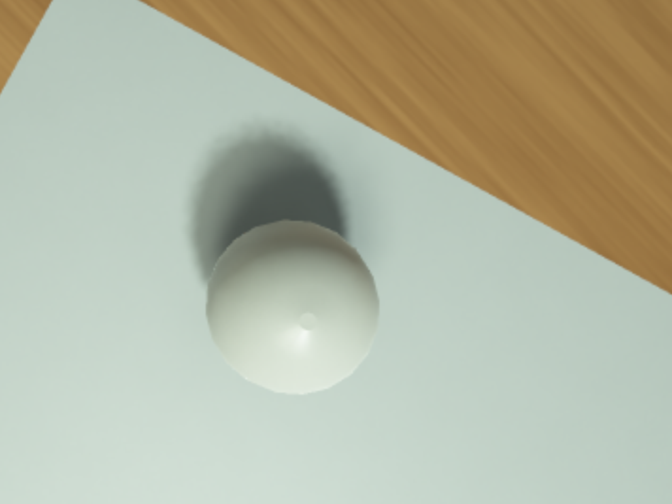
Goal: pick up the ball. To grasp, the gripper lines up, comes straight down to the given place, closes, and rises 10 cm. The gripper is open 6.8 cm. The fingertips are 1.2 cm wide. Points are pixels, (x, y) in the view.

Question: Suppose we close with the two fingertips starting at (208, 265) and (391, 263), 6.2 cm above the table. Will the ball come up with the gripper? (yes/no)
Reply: no
